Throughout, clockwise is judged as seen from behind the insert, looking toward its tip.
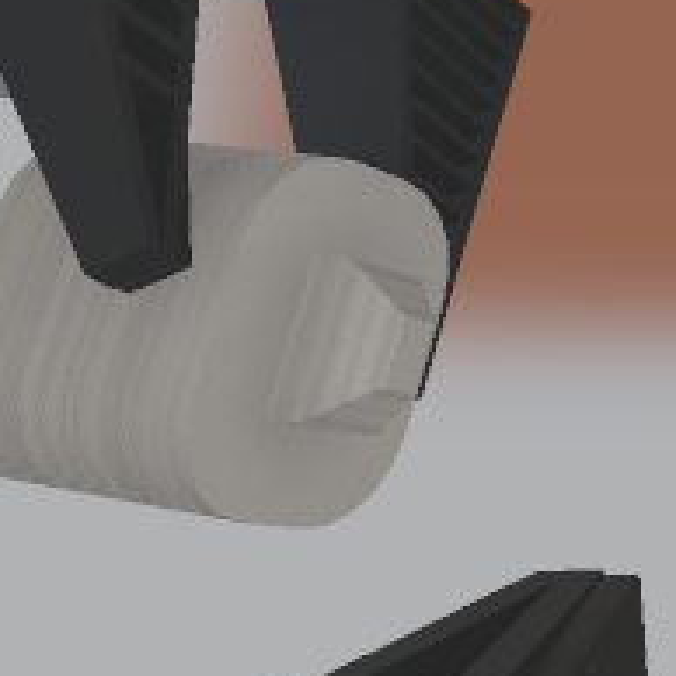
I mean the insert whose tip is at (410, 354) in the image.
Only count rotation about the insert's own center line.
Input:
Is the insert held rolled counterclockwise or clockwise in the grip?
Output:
clockwise

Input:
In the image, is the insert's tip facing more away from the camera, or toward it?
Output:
toward

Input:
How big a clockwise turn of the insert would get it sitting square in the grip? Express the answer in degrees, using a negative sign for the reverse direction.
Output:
-11
